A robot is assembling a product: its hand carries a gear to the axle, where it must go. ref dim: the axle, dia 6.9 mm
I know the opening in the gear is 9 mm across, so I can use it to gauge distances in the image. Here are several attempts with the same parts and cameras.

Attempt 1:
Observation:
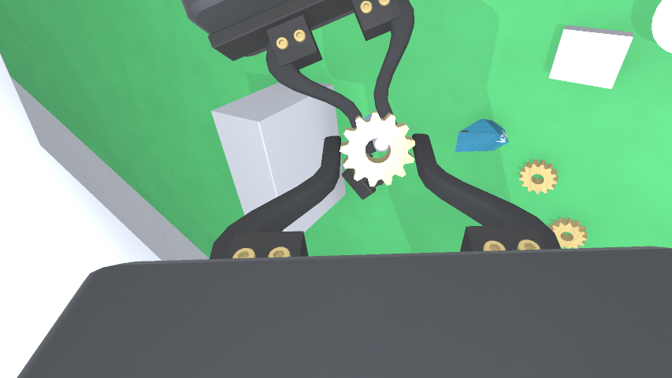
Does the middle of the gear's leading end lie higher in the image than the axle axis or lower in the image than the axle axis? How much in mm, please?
Higher, 0.3 mm
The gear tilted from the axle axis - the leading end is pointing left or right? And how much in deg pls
Left, 1°
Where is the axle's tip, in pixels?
[381, 143]
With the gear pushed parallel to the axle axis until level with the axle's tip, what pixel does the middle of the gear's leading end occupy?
[375, 143]

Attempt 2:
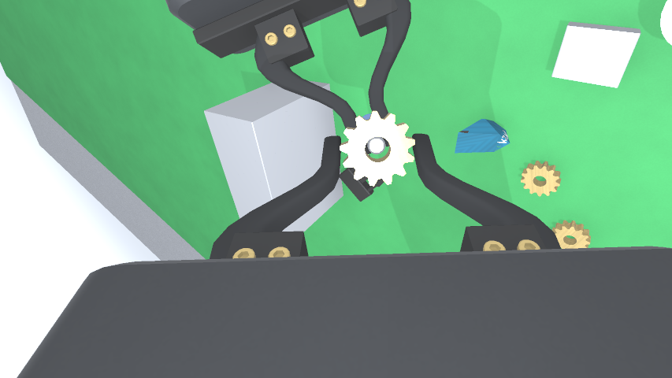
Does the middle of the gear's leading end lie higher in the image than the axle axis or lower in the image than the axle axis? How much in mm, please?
0.0 mm
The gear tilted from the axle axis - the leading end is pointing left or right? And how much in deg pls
0°
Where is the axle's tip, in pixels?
[376, 145]
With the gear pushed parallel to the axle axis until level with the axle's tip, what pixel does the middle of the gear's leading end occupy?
[376, 145]

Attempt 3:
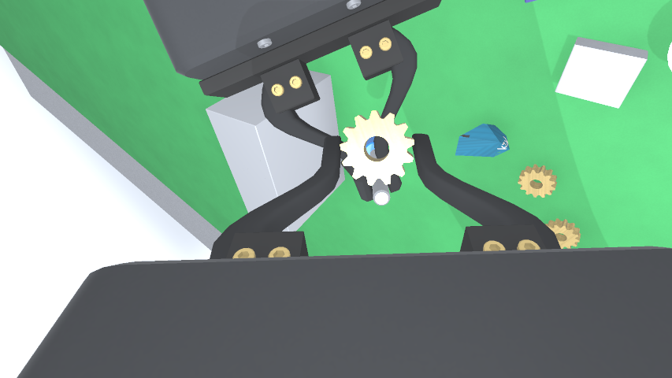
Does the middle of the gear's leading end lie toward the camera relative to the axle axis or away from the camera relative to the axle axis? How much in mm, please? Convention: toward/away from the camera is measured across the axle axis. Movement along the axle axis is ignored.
Toward, 22.3 mm
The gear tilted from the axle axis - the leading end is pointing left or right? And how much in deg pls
Right, 5°
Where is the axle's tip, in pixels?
[381, 198]
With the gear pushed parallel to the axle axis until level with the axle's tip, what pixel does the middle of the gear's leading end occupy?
[377, 144]

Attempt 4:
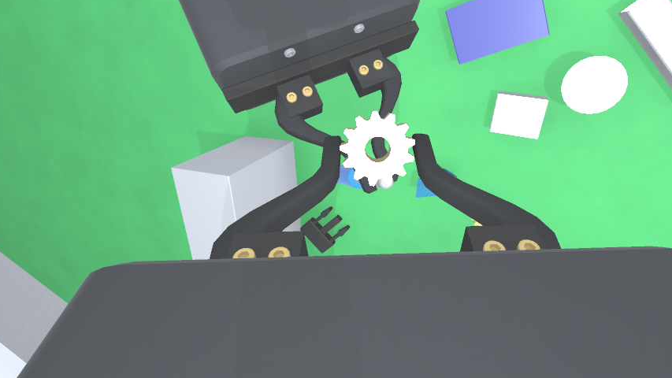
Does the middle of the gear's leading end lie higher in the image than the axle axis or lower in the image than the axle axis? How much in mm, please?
Higher, 14.6 mm
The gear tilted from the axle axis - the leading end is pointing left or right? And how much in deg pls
Right, 12°
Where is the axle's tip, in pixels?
[386, 181]
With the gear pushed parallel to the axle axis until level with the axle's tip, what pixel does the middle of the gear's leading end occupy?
[360, 149]

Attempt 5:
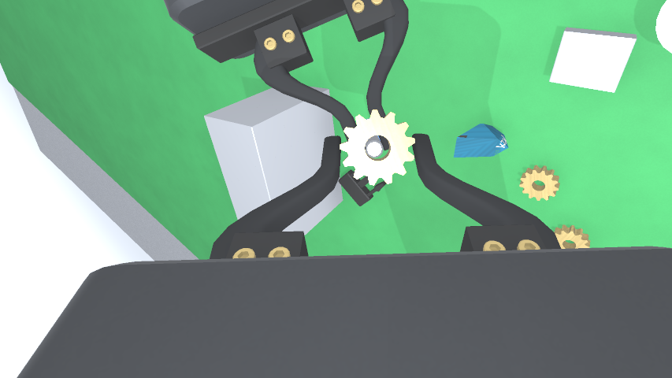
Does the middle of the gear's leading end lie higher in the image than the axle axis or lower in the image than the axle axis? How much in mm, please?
Higher, 1.4 mm
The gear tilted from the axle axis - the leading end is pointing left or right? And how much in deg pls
0°
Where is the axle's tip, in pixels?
[374, 149]
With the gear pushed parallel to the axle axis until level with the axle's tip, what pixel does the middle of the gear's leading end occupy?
[376, 145]

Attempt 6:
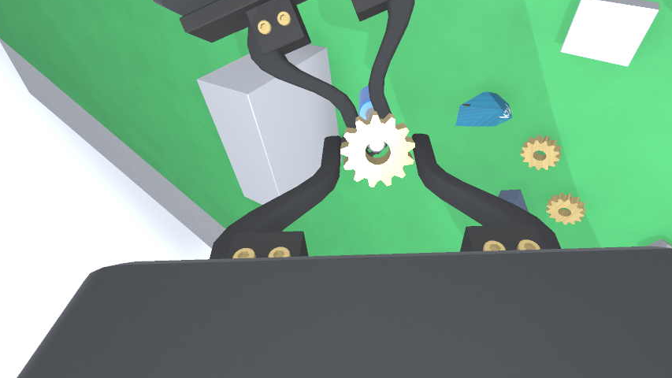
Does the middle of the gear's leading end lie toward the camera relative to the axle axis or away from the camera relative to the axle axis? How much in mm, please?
Away, 0.8 mm
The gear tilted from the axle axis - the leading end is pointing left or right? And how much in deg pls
0°
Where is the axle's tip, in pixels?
[376, 144]
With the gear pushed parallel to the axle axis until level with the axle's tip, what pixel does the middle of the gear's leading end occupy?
[376, 146]
